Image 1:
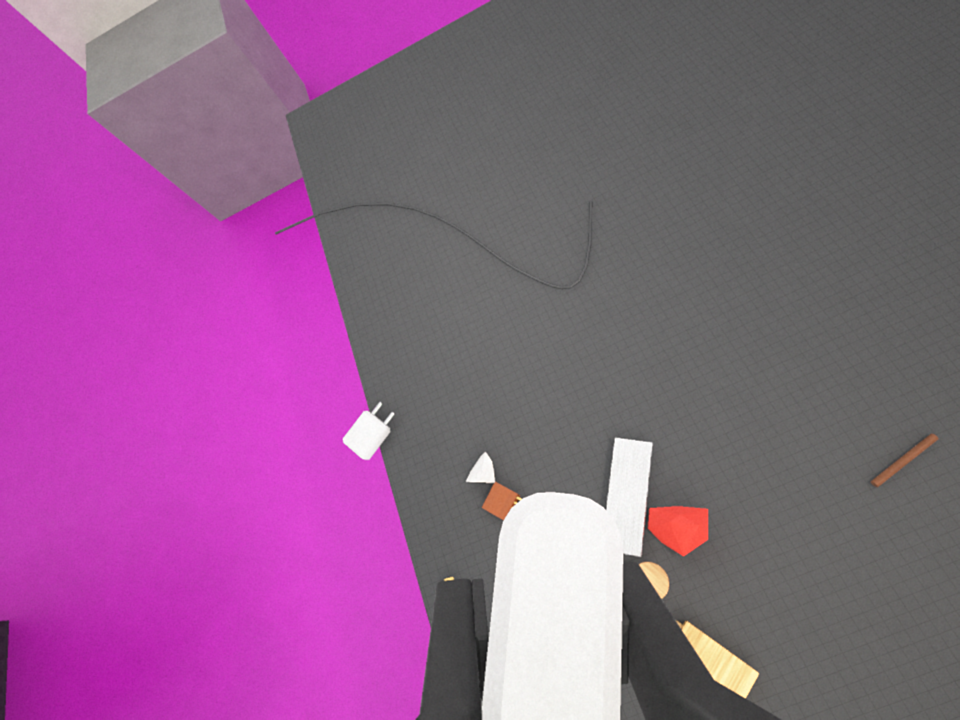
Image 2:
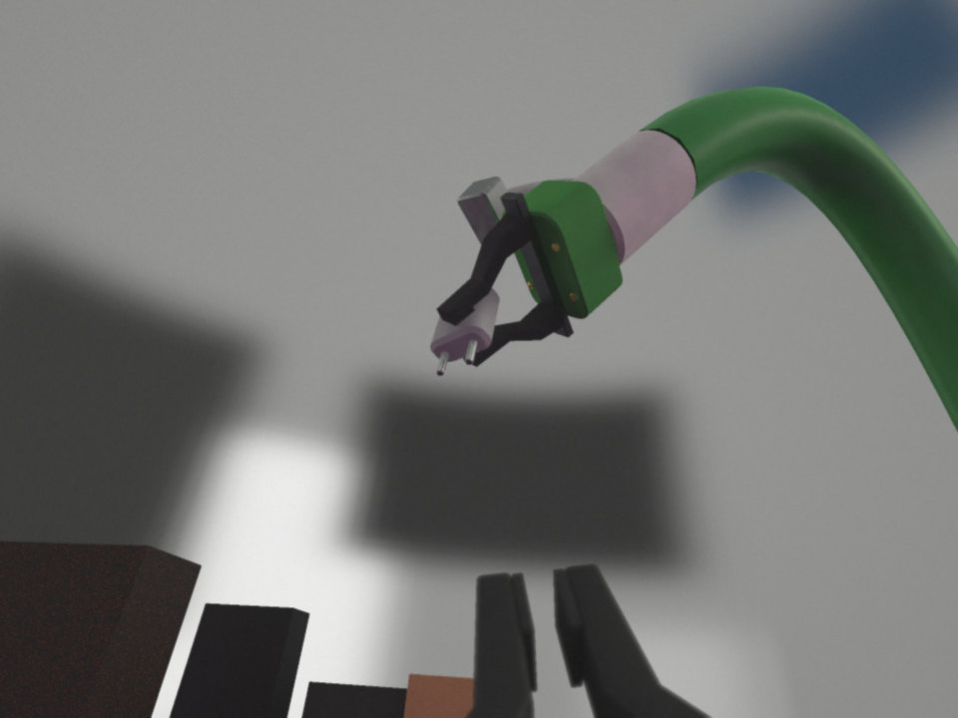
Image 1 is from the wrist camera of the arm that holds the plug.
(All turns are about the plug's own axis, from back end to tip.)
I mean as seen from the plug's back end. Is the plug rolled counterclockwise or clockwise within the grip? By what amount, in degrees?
clockwise, 12.0°

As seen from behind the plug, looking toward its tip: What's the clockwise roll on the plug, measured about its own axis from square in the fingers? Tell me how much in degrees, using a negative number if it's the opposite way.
12.0

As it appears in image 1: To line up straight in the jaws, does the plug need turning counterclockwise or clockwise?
counterclockwise

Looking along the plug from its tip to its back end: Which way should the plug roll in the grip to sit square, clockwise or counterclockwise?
clockwise
